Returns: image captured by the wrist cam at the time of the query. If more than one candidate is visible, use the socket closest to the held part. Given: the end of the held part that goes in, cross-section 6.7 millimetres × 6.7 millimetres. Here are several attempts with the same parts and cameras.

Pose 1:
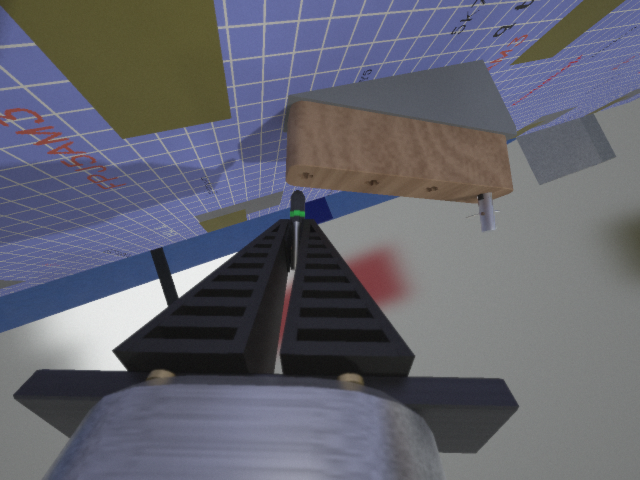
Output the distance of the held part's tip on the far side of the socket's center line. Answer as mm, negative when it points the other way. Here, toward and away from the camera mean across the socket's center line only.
-0.5

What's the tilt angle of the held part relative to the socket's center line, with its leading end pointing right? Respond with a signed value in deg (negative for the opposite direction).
0
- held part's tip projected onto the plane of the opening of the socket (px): [298, 175]
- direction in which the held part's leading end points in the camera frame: [0.01, -0.98, 0.19]

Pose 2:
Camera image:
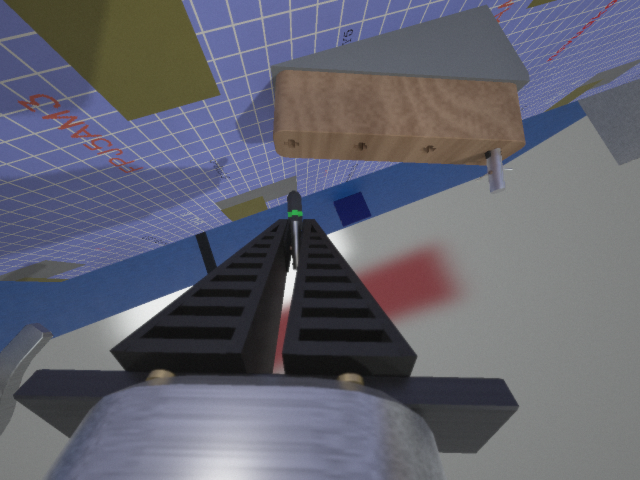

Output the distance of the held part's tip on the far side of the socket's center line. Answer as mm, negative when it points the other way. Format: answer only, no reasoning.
-0.3

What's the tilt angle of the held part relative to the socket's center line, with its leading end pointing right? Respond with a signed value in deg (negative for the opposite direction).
-4
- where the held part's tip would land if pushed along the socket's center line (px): [295, 143]
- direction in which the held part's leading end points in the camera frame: [-0.07, -0.97, 0.23]

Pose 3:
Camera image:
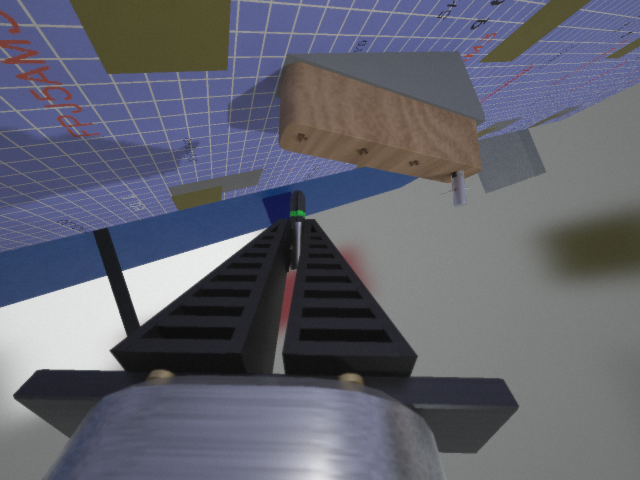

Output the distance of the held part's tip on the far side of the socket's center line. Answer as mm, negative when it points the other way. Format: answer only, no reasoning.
1.4

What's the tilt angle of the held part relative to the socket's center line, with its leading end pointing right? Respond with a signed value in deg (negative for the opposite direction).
0
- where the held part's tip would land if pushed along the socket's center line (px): [299, 139]
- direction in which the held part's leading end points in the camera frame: [0.01, -0.98, 0.19]

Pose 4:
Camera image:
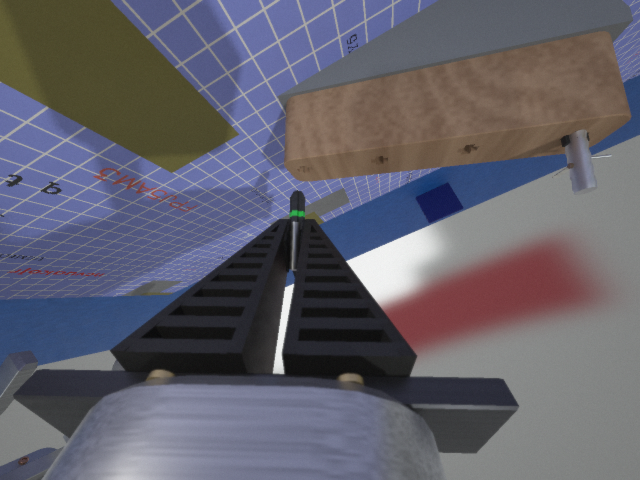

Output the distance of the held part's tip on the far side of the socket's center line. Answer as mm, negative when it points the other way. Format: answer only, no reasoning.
0.8

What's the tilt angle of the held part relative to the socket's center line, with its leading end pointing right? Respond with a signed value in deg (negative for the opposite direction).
0
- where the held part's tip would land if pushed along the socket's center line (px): [298, 170]
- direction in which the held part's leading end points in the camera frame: [0.01, -0.98, 0.19]

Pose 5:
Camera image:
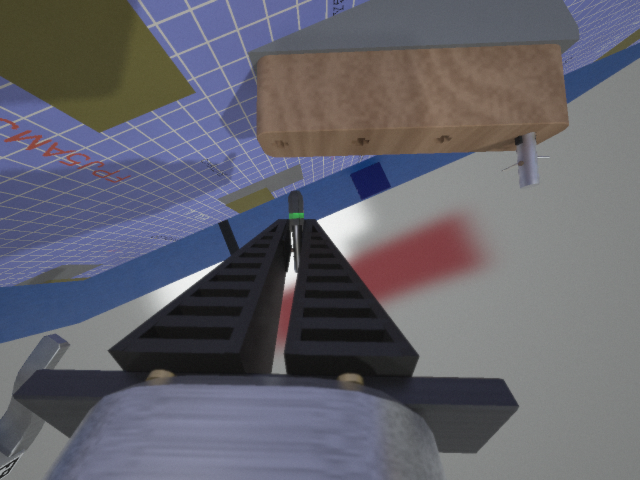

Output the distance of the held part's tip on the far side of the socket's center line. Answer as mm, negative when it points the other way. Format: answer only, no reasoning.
6.9

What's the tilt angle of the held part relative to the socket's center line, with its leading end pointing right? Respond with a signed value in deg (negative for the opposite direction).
-3
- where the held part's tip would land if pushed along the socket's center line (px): [294, 151]
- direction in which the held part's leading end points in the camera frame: [-0.05, -1.00, -0.03]

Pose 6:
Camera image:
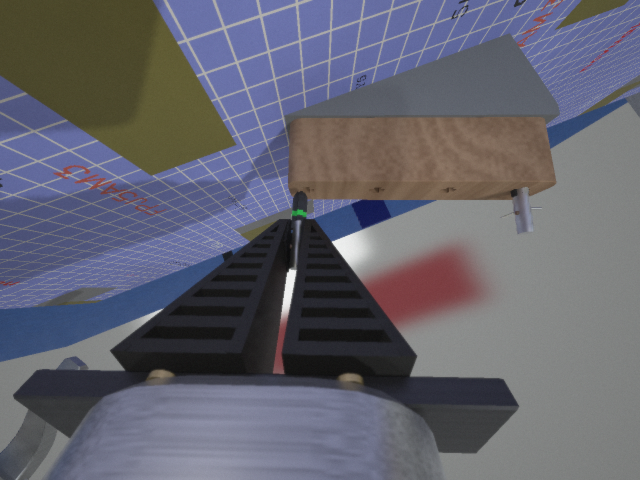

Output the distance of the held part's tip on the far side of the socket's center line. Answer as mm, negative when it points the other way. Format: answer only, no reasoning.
-3.3

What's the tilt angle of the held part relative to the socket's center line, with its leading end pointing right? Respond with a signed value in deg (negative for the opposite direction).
3
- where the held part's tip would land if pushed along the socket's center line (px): [301, 187]
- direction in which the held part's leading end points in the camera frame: [0.05, -0.96, 0.28]

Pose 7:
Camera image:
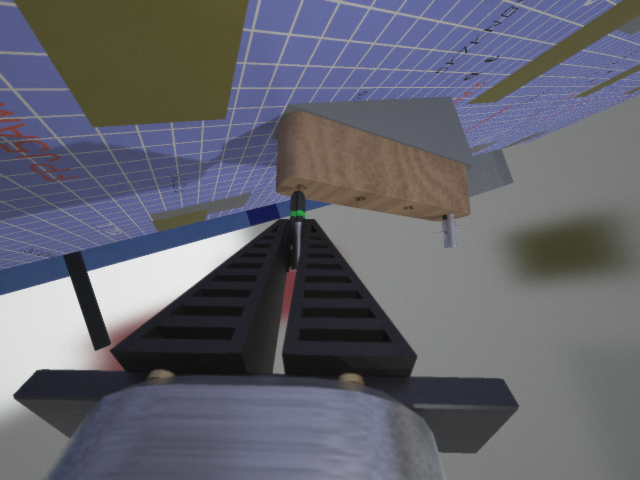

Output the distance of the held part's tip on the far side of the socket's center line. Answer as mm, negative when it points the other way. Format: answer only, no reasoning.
-0.1

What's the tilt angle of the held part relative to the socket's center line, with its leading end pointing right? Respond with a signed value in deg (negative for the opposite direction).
0
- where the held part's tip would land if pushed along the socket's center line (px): [298, 187]
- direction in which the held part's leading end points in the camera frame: [0.01, -0.98, 0.19]

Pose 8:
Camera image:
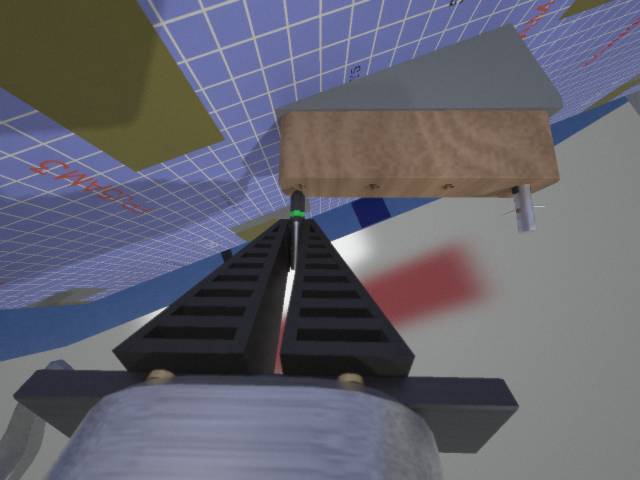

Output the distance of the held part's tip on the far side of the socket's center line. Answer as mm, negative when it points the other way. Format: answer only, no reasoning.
0.0

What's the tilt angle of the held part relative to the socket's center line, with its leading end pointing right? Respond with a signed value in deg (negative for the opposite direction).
0
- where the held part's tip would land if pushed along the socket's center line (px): [298, 186]
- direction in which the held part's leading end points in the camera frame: [0.01, -0.98, 0.19]
